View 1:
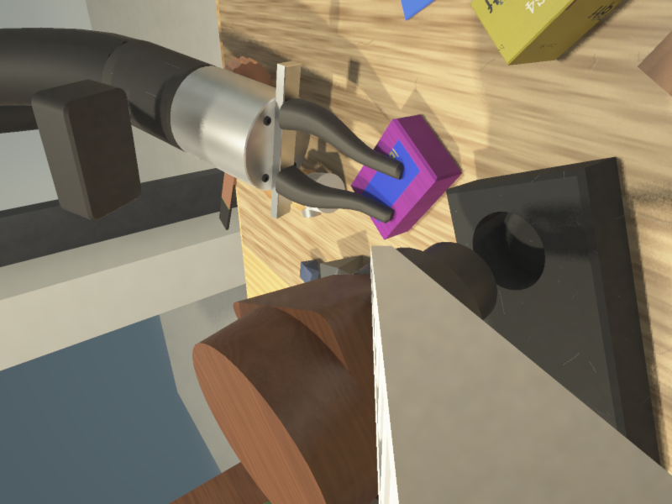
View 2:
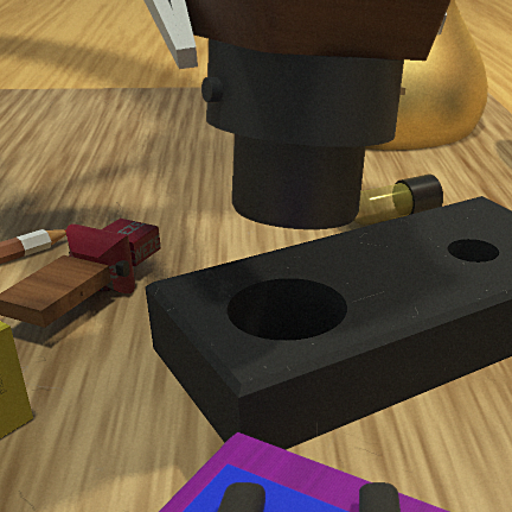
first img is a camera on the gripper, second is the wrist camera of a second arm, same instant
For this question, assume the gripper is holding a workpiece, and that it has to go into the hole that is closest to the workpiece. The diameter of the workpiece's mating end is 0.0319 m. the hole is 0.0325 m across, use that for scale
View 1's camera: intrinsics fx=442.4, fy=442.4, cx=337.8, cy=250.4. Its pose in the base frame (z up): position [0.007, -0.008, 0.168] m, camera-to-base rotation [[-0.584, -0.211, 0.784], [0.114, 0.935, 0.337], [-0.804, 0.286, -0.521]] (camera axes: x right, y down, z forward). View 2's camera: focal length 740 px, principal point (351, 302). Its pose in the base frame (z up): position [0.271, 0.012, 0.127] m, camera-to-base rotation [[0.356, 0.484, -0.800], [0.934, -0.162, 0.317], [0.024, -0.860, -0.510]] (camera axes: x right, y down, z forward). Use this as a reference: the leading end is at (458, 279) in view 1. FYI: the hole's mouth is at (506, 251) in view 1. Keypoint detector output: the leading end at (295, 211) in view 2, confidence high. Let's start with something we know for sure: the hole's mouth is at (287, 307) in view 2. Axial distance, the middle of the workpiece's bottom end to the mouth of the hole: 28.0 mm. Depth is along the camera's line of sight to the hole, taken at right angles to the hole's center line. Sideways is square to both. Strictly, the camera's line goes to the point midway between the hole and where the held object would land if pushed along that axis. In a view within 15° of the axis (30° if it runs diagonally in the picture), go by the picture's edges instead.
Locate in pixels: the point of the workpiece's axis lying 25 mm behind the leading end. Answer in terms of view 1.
(416, 313)
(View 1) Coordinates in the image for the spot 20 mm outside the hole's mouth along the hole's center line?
(473, 266)
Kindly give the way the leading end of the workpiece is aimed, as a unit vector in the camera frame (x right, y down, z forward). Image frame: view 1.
[0.72, -0.42, 0.55]
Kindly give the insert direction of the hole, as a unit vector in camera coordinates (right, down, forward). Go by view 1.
[0.80, -0.29, 0.52]
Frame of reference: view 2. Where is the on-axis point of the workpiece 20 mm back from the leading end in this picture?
(301, 131)
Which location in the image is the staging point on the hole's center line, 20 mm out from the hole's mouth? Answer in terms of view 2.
(285, 240)
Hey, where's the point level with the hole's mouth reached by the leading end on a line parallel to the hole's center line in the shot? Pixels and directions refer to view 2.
(296, 306)
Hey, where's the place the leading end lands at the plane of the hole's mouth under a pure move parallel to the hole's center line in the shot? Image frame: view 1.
(505, 257)
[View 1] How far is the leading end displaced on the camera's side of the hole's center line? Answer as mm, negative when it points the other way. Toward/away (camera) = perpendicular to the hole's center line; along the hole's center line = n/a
-2
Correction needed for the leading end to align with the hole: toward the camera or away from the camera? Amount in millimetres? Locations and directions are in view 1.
2 mm toward
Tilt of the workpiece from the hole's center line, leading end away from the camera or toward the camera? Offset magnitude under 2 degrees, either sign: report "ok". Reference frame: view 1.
ok
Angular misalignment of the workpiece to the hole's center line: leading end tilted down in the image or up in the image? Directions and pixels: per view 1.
Up
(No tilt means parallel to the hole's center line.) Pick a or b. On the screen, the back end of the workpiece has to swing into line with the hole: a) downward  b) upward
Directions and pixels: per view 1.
b
